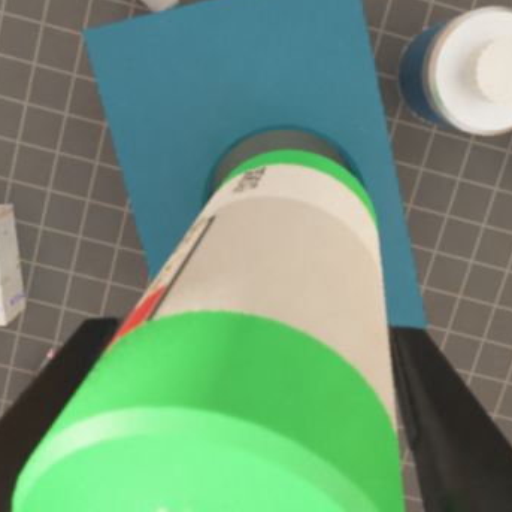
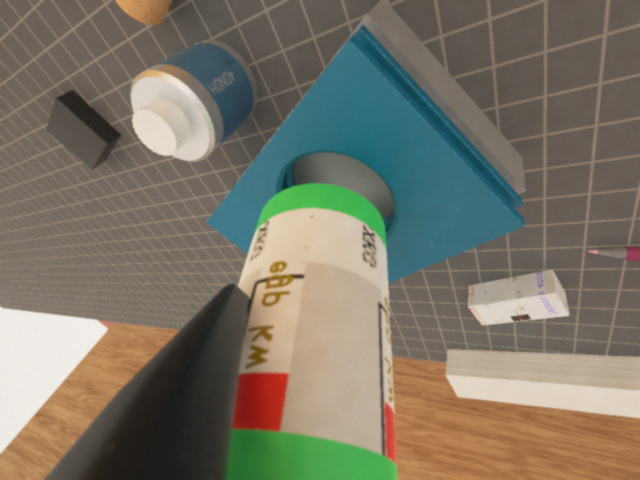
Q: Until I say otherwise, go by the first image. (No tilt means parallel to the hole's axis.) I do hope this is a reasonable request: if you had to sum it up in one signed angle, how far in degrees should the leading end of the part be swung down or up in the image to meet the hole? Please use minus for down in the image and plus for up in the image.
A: -10°
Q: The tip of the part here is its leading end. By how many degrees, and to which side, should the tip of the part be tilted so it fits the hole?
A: 10° to the left
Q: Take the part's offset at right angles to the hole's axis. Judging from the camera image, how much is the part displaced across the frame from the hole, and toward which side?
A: 1.9 mm toward the right
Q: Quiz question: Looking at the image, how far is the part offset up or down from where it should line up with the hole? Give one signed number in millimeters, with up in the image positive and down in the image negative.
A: -1.9 mm
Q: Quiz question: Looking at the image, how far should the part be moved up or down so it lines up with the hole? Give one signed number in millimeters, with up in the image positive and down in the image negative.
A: +1.9 mm
